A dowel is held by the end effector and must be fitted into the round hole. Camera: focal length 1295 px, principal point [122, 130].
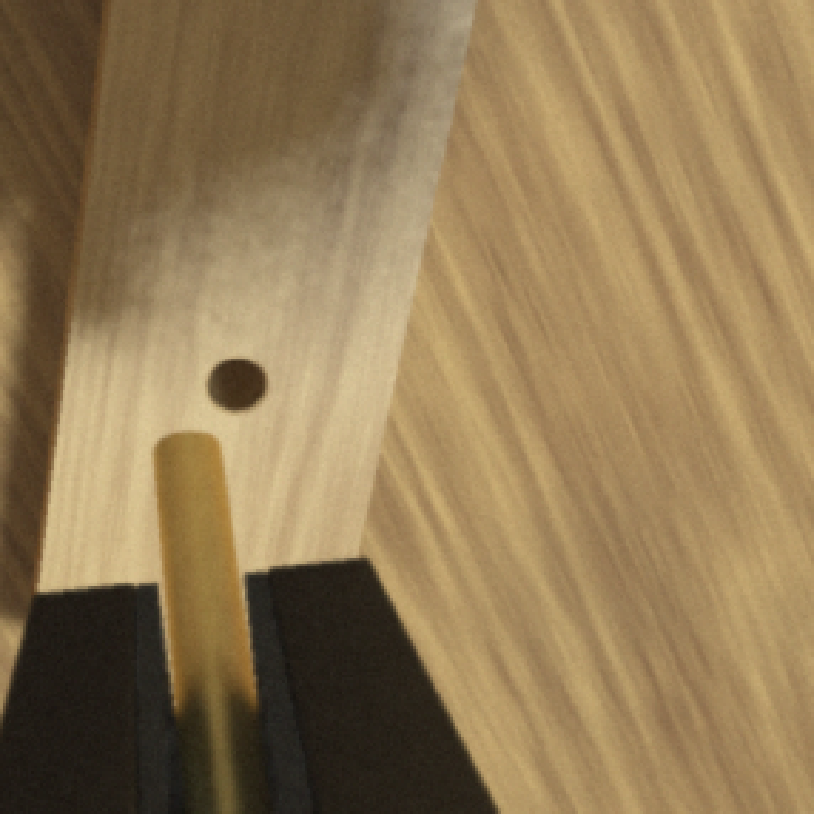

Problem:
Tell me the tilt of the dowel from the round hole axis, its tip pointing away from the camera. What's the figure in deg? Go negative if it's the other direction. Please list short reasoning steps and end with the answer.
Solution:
If it were straight, the dowel would be seen about 33° from end-on
It's seen about 56° from end-on
Its tail end leans 56 - 33 = 23° away from the camera, so its tip points towards the camera
Answer: -23

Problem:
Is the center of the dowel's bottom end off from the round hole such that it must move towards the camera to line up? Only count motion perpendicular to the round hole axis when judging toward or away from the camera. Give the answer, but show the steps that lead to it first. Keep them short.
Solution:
Tip at [186, 451], round hole at [236, 386]
Gap along the axis ≈ 42.0 mm
Pushed straight in, it lands at [163, 237]
Its miss has a component of 158.0 px towards the camera
Scale that way ≈ 8.16 px/mm
Offset = 158.0 / 8.16 = 19.4 mm
Answer: No

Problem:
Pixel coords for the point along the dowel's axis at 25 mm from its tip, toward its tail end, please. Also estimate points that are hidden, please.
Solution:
[225, 786]

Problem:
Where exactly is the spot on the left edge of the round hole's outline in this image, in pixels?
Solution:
[207, 390]

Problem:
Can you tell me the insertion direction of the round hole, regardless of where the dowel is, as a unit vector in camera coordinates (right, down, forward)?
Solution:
[-0.01, -0.32, 0.95]

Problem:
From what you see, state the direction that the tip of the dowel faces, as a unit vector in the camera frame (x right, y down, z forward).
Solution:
[-0.06, -0.66, 0.75]
